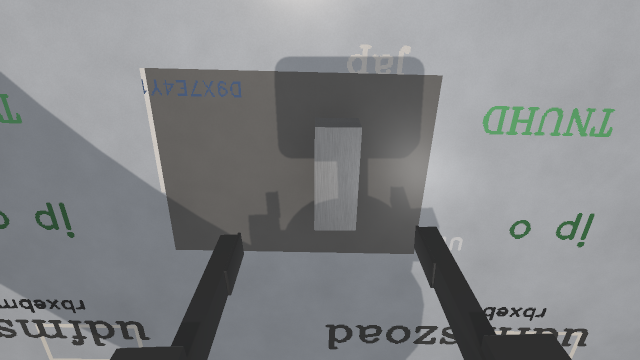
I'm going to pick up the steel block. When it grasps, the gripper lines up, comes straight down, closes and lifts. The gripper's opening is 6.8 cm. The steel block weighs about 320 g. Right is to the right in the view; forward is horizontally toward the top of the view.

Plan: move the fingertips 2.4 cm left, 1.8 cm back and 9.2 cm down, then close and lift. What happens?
A finger hits the steel block on the way in.

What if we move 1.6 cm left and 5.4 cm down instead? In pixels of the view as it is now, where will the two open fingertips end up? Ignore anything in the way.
(232, 184) and (359, 179)

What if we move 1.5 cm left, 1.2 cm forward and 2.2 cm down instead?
(214, 190) and (370, 184)
